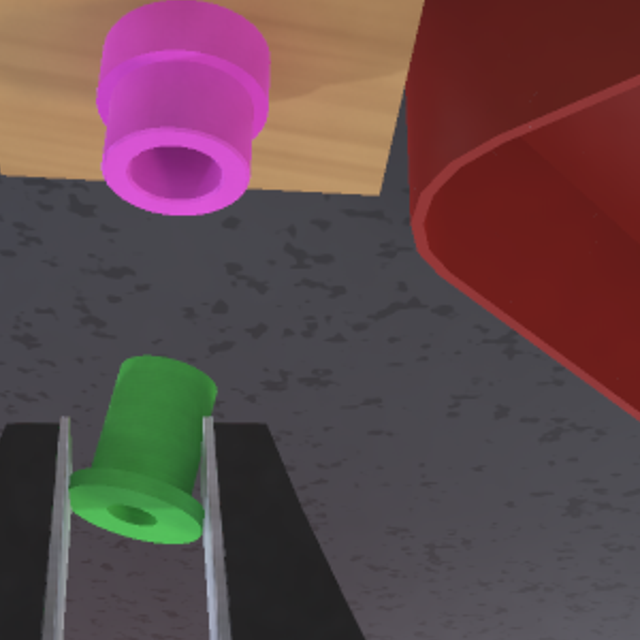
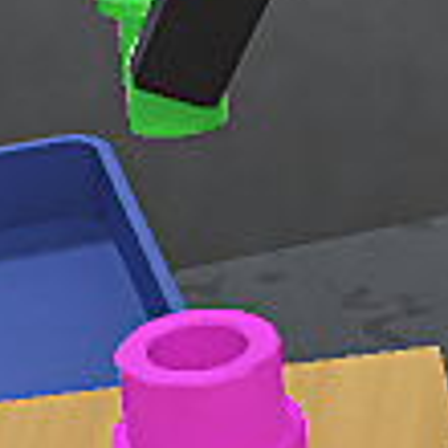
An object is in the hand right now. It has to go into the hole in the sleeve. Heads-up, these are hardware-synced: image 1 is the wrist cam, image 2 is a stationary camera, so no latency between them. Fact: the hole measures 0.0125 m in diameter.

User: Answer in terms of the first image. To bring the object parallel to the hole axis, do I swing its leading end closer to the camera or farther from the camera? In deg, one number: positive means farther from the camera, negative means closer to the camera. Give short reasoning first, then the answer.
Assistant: If it were straight, the object would be seen about 64° from end-on
It's seen about 65° from end-on
Its back end leans 65 - 64 = 1° farther from the camera, so its leading end points closer to the camera
So: 1

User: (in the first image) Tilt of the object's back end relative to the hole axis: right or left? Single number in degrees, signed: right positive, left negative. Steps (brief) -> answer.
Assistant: Leading end at [168, 380]
10 mm back along its center line: [147, 456]
If it were straight, that would be at [161, 459]
The difference has a component of 13.7 px left
At about 8.68 px/mm, that's 13.7 / 8.68 = 1.6 mm
Its back end leans asin(1.6 / 10) = 9° that way, so its leading end points right
So: -9

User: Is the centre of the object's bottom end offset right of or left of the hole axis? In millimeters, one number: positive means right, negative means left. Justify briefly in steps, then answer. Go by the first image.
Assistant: Leading end at [168, 380], hole at [175, 175]
Gap along the axis ≈ 30.9 mm
Pushed straight in, it lands at [187, 171]
Its miss has a component of 11.4 px right
Scale that way ≈ 7.45 px/mm
Offset = 11.4 / 7.45 = 1.5 mm
So: 1.5

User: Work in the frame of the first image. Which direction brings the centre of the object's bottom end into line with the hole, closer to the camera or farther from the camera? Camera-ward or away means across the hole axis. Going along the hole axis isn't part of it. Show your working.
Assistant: The first image: leading end at [168, 380], hole at [175, 175]
The second image: leading end at [179, 122], hole at [197, 345]
Let g be the gap along the axis, d the offset away from the first image's camera, and s the offset to the right in the first image
s ≈ 1.5 mm
In the first image it looks 24.4 mm out along the axis: 0.81 g + 0.58 d = 24.4
In the second image it looks 1.2 mm across the axis (right is positive): -1.0 d - 0.06 s = 1.2
Solving: g = 31.0 mm, d = -1.3 mm
So: Farther

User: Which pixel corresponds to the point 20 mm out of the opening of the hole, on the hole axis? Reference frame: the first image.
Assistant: [162, 304]

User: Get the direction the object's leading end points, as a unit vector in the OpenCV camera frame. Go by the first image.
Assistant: [0.25, -0.82, 0.52]

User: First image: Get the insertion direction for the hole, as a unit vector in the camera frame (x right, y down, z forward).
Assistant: [0.10, -0.84, 0.54]

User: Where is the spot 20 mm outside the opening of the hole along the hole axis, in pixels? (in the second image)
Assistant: [179, 199]

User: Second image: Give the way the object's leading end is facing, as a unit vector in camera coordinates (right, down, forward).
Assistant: [0.11, 0.97, 0.23]

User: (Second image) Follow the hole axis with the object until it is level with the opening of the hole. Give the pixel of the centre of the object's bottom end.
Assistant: [207, 350]

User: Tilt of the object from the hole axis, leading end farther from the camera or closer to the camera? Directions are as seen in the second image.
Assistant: Closer

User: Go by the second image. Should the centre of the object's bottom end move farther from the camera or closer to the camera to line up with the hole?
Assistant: Farther

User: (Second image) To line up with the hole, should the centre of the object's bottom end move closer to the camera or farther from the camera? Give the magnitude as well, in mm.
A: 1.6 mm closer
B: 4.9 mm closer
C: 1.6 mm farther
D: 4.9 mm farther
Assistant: C
